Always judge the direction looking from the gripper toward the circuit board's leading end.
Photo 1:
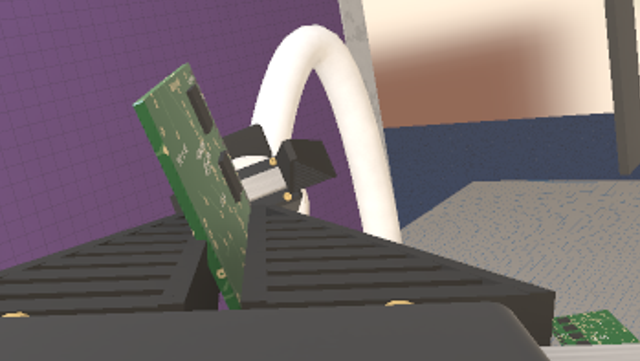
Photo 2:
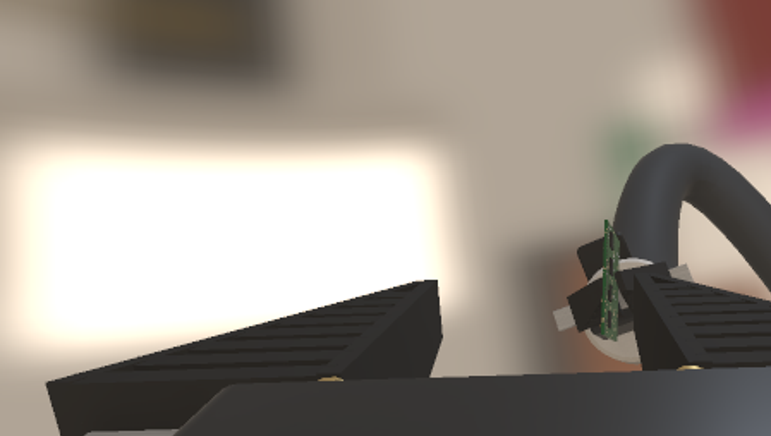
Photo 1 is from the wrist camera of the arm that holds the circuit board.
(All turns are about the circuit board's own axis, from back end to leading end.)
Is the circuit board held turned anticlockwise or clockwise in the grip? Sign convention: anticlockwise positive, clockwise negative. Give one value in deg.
21

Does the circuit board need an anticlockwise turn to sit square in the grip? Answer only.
No
